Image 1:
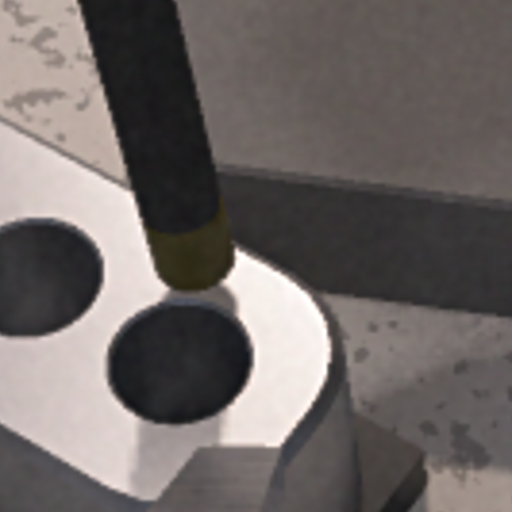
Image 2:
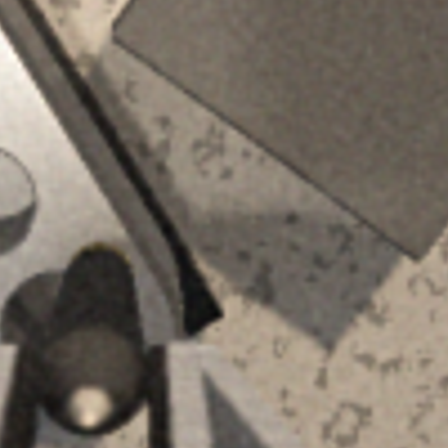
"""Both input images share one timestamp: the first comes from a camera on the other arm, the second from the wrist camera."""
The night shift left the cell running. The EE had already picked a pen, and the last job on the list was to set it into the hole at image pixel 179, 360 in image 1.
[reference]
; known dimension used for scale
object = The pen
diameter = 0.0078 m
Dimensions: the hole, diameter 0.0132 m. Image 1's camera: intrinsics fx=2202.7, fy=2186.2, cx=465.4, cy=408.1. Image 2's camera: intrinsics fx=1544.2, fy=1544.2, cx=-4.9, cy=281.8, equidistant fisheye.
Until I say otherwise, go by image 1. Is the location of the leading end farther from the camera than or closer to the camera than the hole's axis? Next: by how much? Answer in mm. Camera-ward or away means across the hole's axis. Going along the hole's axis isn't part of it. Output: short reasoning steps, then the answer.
Image 1: leading end at (196, 267), hole at (179, 360)
Image 2: leading end at (99, 275), hole at (57, 327)
Let g be the gap along the axis, d the offset away from image 1's camera, and s the offset to the right in image 1
s ≈ 3.6 mm
In image 1 it looks 8.2 mm out along the axis: 0.53 g + 0.85 d - 0.01 s = 8.2
In image 2 it looks -6.8 mm out along the axis: 0.26 g - 0.96 d + 0.04 s = -6.8
Solving: g = 2.7 mm, d = 8.0 mm
So: farther, 8.0 mm
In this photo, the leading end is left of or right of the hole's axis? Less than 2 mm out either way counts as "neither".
right
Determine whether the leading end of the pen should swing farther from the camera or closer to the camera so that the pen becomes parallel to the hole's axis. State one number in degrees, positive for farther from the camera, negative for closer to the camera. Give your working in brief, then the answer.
Leading end at (196, 267)
30 mm back along its center line: (136, 37)
If it were straight, that would be at (151, 70)
The difference has a component of 37.6 px farther from the camera
At about 9.25 px/mm, that's 37.6 / 9.25 = 4.1 mm
Its back end leans asin(4.1 / 30) = 8° that way, so its leading end points closer to the camera
So: 8
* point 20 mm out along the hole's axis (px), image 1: (149, 242)
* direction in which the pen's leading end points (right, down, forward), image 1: [0.07, 0.60, 0.80]
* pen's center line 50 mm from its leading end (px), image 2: (95, 328)
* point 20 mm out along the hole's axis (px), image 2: (49, 376)
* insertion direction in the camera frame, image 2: [0.08, -0.23, 0.97]
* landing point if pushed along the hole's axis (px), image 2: (99, 269)
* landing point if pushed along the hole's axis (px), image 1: (200, 283)
